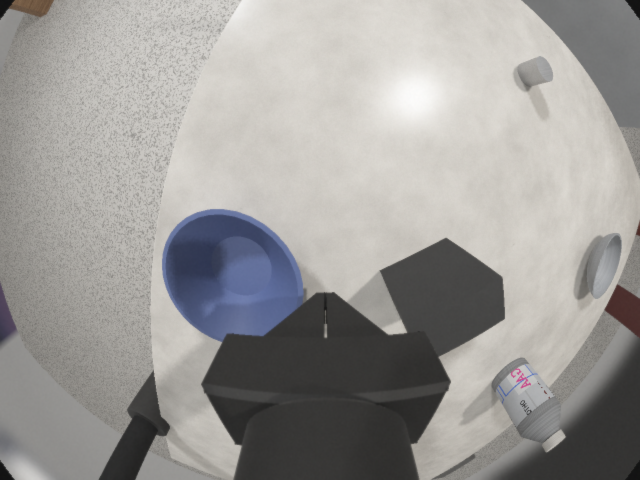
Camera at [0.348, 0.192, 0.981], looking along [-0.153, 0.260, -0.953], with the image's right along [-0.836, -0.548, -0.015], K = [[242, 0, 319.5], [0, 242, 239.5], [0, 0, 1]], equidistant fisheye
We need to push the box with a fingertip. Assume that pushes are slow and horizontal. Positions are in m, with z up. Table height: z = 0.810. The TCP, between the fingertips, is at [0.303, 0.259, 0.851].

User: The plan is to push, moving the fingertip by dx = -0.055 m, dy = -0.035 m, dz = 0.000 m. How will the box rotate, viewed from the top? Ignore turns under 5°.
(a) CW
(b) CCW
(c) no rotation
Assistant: c

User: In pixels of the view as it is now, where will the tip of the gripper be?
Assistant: [423, 298]

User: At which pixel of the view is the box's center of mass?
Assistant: [438, 293]

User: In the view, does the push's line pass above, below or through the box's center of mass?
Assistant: Through it
